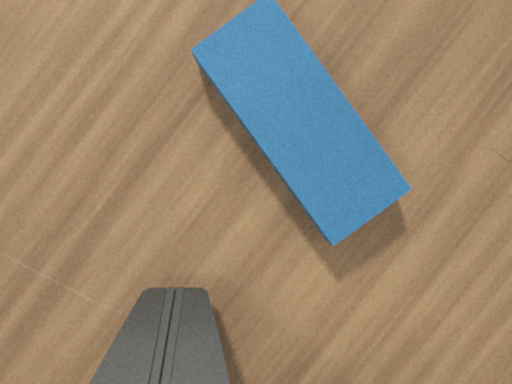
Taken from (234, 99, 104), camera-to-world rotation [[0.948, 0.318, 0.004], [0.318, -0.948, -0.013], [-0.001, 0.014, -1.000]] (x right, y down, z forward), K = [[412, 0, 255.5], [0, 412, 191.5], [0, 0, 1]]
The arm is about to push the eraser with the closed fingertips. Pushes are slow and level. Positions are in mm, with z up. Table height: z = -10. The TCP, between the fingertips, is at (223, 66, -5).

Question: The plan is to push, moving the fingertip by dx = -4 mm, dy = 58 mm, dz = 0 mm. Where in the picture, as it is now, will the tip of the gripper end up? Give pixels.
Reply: (231, 76)

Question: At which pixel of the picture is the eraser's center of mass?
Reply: (298, 123)

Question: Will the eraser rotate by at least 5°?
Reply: Yes
